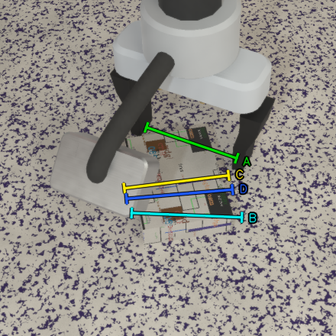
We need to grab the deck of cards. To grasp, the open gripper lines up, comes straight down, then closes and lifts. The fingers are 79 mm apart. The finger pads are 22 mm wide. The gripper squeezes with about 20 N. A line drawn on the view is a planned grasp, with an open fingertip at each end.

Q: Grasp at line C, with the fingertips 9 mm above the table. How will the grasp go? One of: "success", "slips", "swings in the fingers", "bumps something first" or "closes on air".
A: success
